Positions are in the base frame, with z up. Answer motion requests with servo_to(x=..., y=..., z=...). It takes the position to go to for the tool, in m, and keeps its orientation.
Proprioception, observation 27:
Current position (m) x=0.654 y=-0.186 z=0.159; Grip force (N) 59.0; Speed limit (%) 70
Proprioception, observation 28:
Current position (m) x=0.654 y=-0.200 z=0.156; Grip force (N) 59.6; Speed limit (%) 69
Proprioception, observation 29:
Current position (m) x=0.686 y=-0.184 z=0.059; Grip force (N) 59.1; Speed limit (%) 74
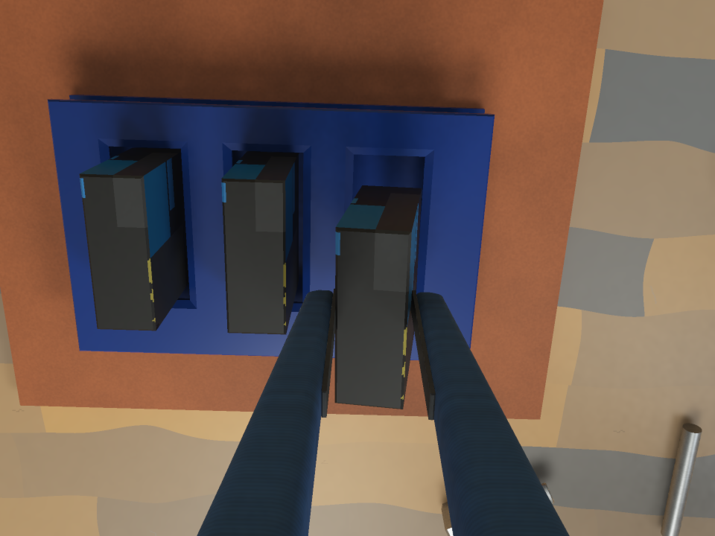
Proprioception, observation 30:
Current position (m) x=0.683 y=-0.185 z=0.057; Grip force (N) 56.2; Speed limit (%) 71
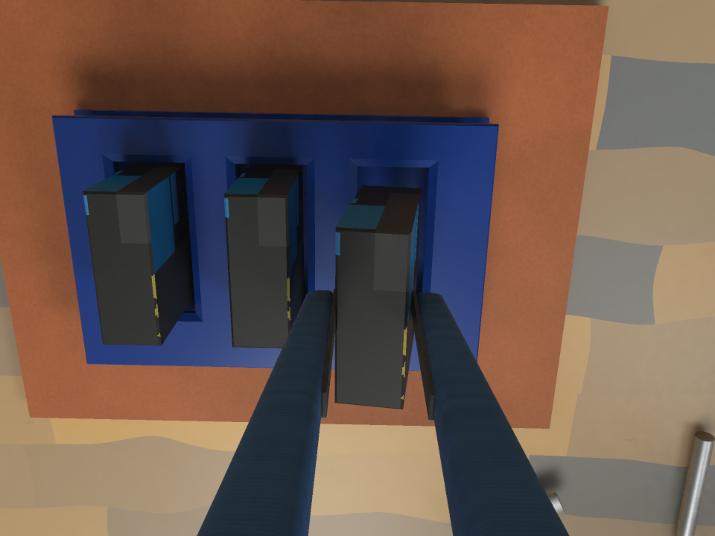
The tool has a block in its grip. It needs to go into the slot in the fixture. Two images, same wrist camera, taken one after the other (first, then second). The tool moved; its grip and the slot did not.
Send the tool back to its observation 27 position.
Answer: servo_to(x=0.654, y=-0.186, z=0.159)
